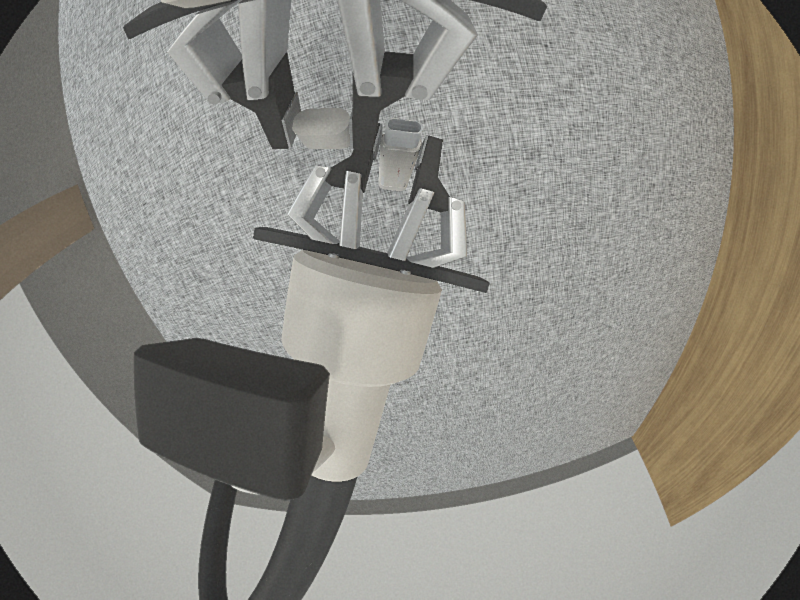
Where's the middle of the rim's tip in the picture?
(404, 125)
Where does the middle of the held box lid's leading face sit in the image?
(328, 136)
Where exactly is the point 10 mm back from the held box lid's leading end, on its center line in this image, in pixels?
(322, 124)
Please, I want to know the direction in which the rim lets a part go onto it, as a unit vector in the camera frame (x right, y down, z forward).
[-0.08, -0.08, 0.99]
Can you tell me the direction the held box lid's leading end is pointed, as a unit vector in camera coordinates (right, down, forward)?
[0.03, -0.07, 1.00]
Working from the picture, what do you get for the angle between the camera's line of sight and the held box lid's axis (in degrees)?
32.2°
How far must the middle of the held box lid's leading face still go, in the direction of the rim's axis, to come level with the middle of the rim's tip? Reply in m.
0.011 m
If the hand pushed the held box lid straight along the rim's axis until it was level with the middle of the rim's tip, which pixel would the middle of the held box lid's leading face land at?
(332, 147)
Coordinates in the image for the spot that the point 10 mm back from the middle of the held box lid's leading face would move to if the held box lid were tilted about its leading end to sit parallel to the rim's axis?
(324, 124)
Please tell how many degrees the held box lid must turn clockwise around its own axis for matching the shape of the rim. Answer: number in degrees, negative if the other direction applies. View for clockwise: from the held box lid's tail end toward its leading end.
-0.7
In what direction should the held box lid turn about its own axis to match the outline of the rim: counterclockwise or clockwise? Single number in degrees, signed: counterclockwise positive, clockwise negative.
0.7
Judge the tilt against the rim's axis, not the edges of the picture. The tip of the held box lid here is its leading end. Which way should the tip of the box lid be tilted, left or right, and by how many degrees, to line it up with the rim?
Left, 6.1 degrees
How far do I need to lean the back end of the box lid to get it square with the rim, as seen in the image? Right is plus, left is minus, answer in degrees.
6.1°
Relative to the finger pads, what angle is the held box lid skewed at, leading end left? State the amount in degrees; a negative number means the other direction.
-6.5
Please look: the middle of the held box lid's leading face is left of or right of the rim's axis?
Left
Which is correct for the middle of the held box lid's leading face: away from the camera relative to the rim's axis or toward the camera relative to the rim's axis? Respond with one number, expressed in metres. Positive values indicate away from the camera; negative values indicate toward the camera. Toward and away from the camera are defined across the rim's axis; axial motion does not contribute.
-0.009
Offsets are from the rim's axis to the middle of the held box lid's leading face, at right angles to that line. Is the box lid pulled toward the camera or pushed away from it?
pulled
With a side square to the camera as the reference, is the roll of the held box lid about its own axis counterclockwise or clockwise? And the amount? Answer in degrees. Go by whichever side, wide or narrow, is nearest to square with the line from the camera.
Clockwise, 34.9°
